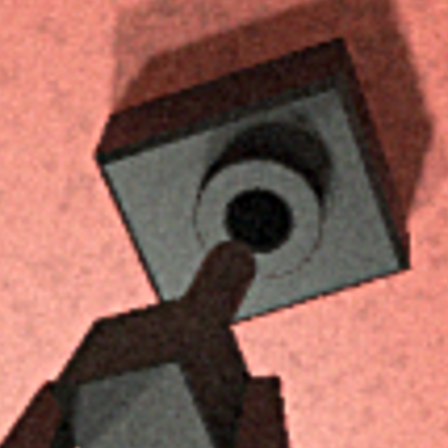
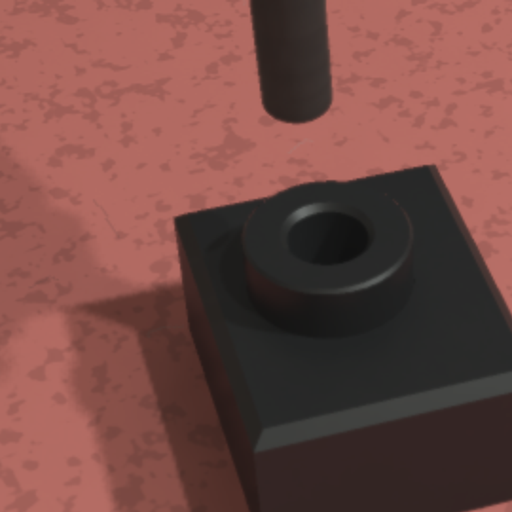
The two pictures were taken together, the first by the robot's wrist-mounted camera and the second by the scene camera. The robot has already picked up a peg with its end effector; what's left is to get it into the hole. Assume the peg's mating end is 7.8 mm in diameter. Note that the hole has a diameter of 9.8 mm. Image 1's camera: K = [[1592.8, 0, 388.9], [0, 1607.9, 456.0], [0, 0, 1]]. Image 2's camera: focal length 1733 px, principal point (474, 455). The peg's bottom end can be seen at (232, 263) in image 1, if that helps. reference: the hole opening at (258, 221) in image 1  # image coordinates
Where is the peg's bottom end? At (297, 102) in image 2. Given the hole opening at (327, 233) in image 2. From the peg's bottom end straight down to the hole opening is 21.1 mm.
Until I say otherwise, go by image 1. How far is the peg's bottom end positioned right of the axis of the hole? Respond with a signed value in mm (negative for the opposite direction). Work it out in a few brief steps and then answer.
Tip at (232, 263), hole at (258, 221)
Gap along the axis ≈ 21.1 mm
Pushed straight in, it lands at (241, 208)
Its miss has a component of 18.8 px left
Scale that way ≈ 6.34 px/mm
Offset = 18.8 / 6.34 = 3.0 mm
So: -3.0

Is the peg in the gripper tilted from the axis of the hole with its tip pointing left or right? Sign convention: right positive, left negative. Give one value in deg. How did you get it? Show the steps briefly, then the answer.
Tip at (232, 263)
50 mm back along its center line: (142, 432)
If it were straight, that would be at (203, 436)
The difference has a component of 61.6 px left
At about 8.41 px/mm, that's 61.6 / 8.41 = 7.3 mm
Its tail end leans asin(7.3 / 50) = 8° that way, so its tip points right
So: 8

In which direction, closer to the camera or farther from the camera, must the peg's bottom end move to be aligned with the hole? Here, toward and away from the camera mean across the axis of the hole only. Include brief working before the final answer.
Image 1: tip at (232, 263), hole at (258, 221)
Image 2: tip at (297, 102), hole at (327, 233)
Let g be the gap along the axis, d the offset away from image 1's camera, and s the offset to the right in image 1
s ≈ -3.0 mm
In image 1 it looks 6.6 mm out along the axis: 0.39 g + 0.92 d + 0.01 s = 6.6
In image 2 it looks 14.4 mm out along the axis: 0.75 g - 0.18 d + 0.63 s = 14.4
Solving: g = 21.3 mm, d = -1.8 mm
So: farther
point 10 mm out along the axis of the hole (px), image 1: (255, 246)
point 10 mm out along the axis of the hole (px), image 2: (323, 167)
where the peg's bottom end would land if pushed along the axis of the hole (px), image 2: (307, 247)
